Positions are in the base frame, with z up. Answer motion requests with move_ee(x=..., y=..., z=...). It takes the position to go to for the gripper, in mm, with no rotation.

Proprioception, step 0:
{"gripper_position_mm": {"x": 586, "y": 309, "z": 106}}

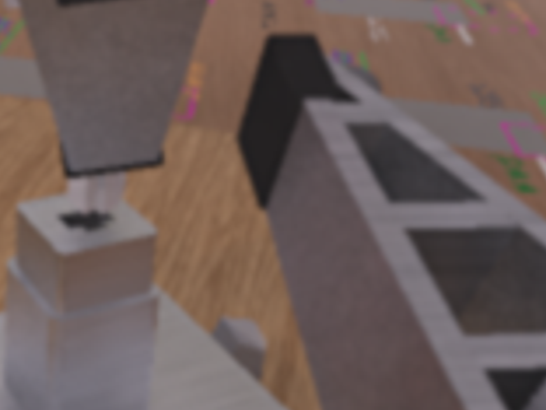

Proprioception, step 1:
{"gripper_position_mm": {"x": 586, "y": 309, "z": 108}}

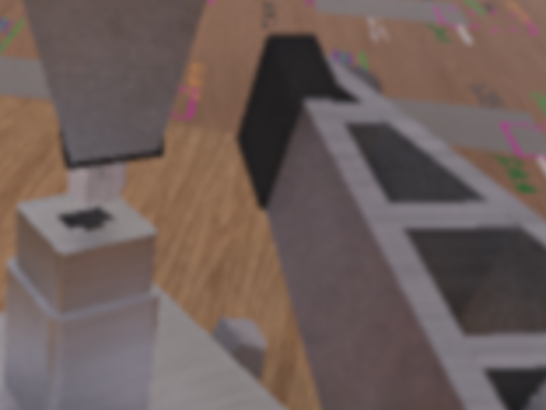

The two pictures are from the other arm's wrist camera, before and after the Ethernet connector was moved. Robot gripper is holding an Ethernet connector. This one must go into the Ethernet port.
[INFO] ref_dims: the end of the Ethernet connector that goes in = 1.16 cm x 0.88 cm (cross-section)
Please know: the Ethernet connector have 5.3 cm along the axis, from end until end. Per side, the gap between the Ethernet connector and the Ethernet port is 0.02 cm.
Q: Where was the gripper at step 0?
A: {"x": 586, "y": 309, "z": 106}
